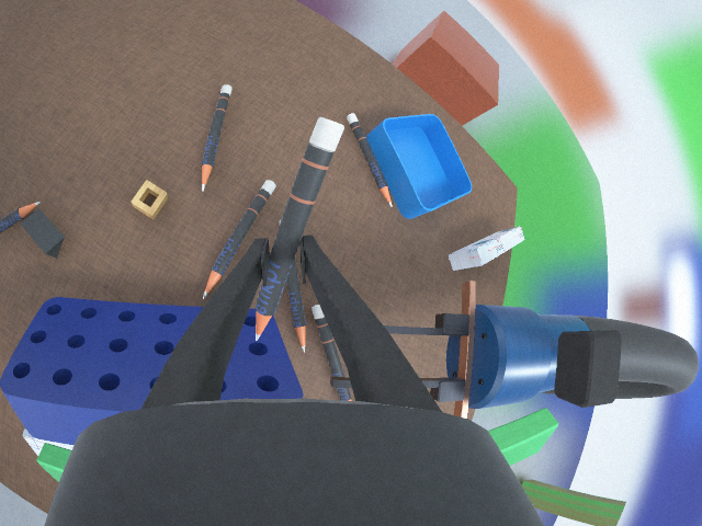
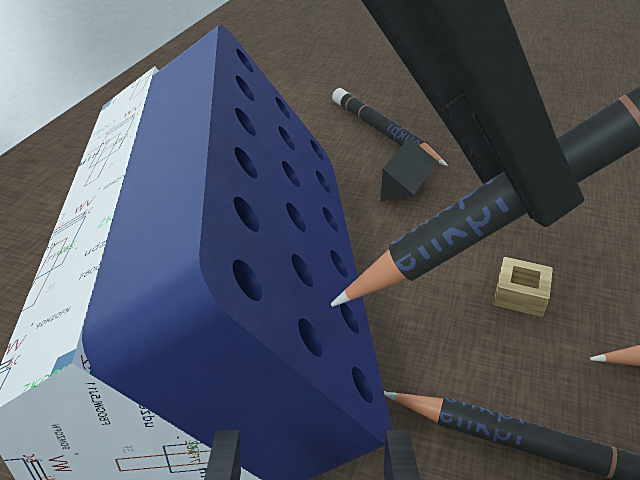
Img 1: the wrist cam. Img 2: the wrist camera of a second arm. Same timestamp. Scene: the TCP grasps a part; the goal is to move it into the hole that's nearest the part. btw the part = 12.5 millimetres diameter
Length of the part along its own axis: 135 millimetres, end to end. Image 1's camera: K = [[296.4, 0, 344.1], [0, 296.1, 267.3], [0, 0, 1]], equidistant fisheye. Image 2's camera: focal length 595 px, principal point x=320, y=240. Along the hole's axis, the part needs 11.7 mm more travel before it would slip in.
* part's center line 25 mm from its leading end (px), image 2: x=397, y=264
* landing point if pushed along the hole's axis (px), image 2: x=301, y=321
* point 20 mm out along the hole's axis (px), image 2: x=364, y=308
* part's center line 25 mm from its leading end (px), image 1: x=264, y=311
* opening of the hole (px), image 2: x=310, y=337
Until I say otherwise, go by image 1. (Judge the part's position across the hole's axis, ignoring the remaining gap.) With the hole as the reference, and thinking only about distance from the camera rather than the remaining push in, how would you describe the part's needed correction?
Further from the camera
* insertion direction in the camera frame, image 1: [-0.26, 0.89, 0.37]
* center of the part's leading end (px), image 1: x=256, y=340
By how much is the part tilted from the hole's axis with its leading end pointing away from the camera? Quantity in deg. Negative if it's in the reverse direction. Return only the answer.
6
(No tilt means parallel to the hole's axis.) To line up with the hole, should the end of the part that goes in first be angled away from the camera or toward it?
toward
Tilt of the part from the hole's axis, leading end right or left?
left
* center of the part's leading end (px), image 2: x=332, y=304
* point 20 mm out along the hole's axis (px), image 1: x=261, y=325
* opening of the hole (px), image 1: x=258, y=348
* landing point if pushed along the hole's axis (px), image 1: x=254, y=353
